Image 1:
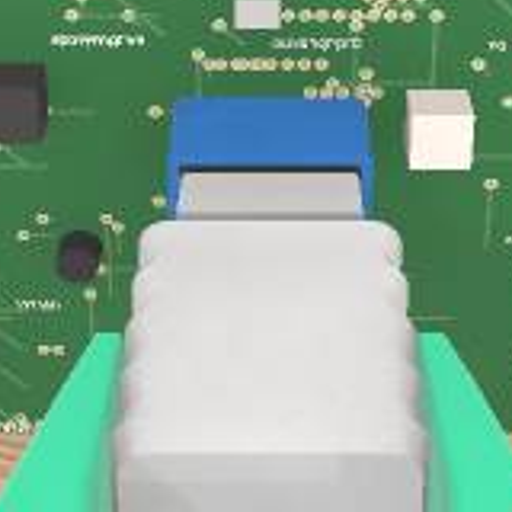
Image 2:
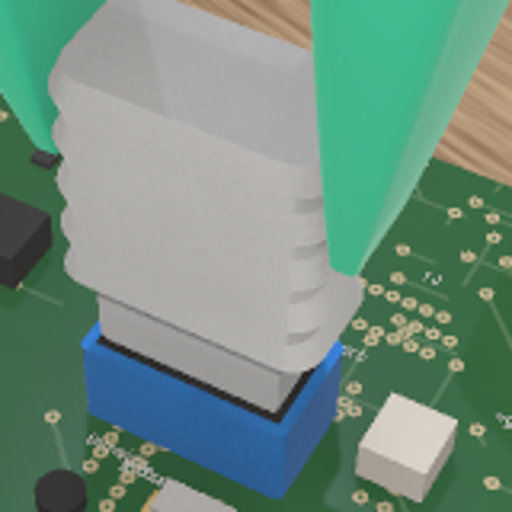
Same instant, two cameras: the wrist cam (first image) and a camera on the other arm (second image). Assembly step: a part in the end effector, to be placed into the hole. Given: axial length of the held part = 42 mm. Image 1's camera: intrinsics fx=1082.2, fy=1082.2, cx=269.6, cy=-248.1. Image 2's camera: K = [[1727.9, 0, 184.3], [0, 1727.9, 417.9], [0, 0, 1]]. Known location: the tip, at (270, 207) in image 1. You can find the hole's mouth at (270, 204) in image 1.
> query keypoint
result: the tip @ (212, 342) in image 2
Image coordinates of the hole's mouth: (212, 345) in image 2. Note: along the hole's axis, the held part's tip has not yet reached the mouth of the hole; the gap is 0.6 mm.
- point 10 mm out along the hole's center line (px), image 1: (270, 260)
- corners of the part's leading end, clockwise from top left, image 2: (155, 276), (318, 346), (273, 412), (106, 338)
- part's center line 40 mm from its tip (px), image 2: (214, 86)
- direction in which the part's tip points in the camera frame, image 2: [0.01, 0.60, 0.80]
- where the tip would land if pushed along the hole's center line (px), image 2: (212, 345)
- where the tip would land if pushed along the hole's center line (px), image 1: (270, 204)
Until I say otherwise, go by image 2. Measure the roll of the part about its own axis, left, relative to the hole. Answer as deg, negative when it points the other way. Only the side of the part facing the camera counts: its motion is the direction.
0
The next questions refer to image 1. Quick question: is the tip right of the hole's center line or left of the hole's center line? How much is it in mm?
0.0 mm
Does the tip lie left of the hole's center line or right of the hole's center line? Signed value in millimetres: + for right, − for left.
0.0
